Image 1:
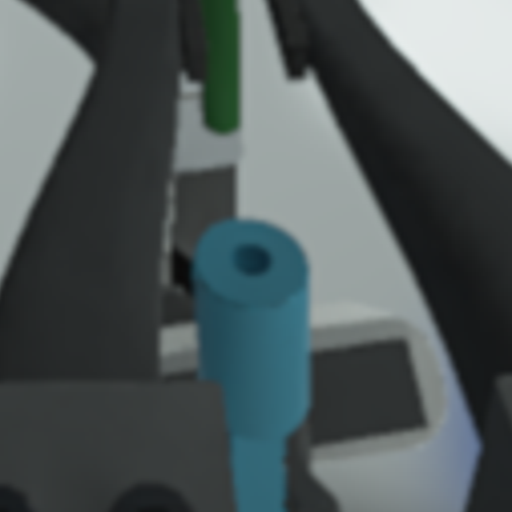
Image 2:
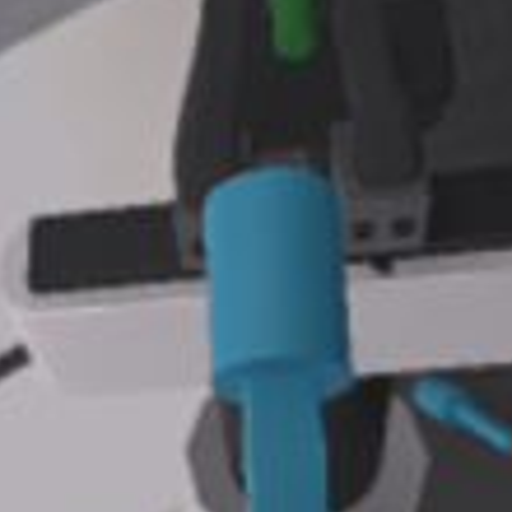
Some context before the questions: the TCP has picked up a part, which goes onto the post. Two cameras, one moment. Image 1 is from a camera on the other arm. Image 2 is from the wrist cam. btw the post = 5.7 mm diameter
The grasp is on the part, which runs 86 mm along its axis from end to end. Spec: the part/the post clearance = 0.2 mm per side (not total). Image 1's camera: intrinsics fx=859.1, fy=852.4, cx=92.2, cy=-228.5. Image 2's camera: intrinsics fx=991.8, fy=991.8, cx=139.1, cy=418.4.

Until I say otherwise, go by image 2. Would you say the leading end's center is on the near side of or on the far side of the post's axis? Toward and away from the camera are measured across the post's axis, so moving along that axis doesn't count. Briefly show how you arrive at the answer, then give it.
Leading end at [271, 203], post at [296, 49]
Gap along the axis ≈ 25.9 mm
Pushed straight on, it lands at [263, 34]
Its miss has a component of 17.8 px to the near side
Scale that way ≈ 4.84 px/mm
Offset = 17.8 / 4.84 = 3.7 mm
So: Near side
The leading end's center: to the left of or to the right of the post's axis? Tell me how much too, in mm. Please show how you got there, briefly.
Leading end at [271, 203], post at [296, 49]
Gap along the axis ≈ 25.9 mm
Pushed straight on, it lands at [263, 34]
Its miss has a component of 32.5 px left
Scale that way ≈ 7.41 px/mm
Offset = 32.5 / 7.41 = 4.4 mm
So: Left, 4.4 mm
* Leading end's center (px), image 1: [251, 259]
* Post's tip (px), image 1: [221, 127]
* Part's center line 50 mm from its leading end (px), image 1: [254, 509]
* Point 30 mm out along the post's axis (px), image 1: [225, 302]
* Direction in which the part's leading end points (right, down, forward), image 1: [-0.06, -0.97, -0.25]
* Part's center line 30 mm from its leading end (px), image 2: [282, 428]
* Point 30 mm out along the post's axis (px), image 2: [308, 243]
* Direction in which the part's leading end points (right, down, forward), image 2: [0.00, -0.95, 0.31]
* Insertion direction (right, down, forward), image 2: [0.00, -0.95, 0.31]
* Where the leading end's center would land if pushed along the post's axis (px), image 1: [249, 109]
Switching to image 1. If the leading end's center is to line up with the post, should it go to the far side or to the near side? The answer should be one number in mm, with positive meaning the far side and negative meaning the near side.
-4.2
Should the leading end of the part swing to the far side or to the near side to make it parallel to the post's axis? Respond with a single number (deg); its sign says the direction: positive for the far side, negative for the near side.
0
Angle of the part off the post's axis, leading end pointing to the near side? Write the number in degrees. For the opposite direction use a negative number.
0
